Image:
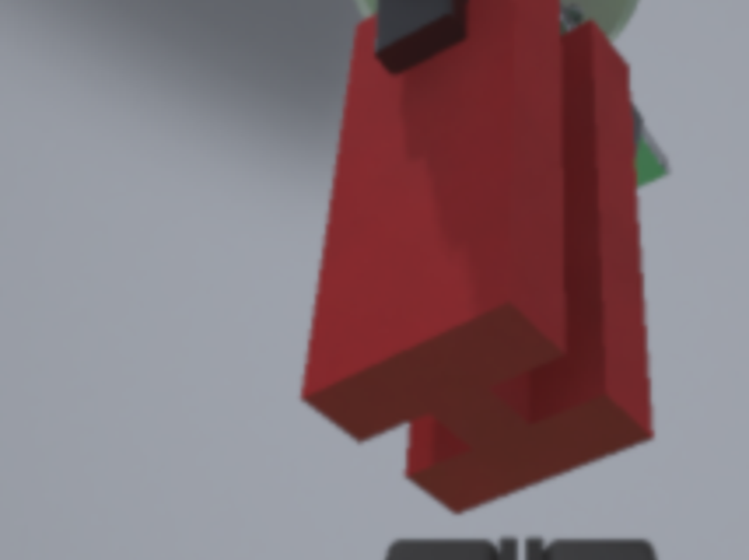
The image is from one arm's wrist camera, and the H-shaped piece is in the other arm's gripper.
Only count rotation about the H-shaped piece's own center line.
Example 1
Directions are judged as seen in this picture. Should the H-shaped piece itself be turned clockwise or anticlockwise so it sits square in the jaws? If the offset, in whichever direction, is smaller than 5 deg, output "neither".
neither
